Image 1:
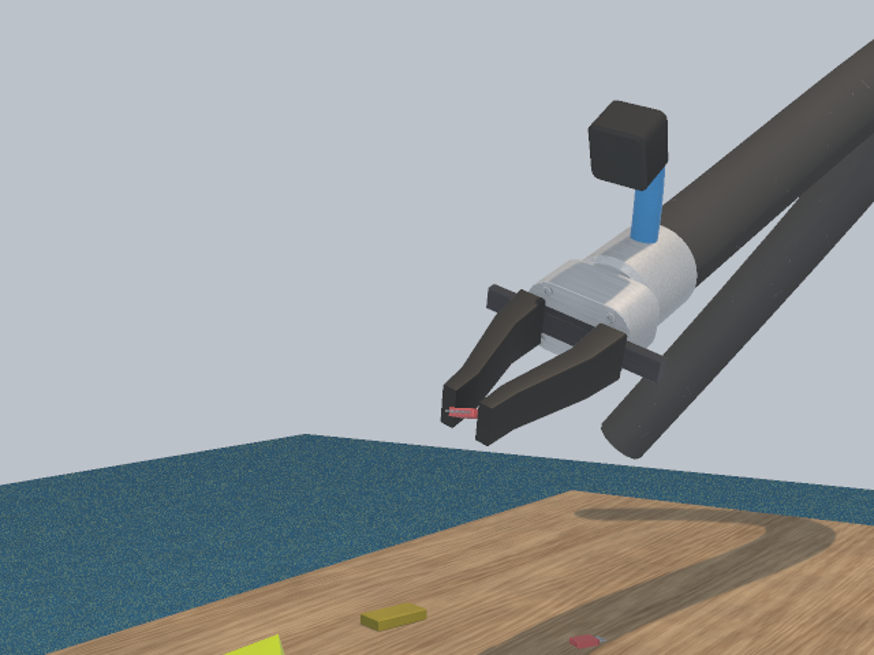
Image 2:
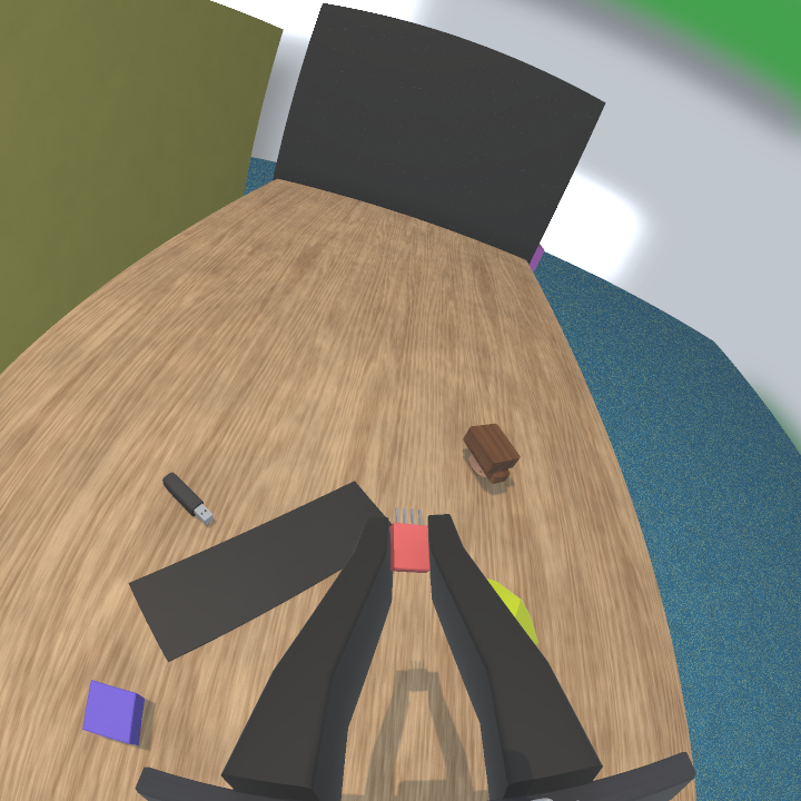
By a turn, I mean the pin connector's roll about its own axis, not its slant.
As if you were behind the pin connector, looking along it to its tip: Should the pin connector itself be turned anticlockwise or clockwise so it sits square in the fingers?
Anticlockwise
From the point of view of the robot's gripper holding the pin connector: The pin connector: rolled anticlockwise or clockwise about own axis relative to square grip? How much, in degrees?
Clockwise, 21.8°
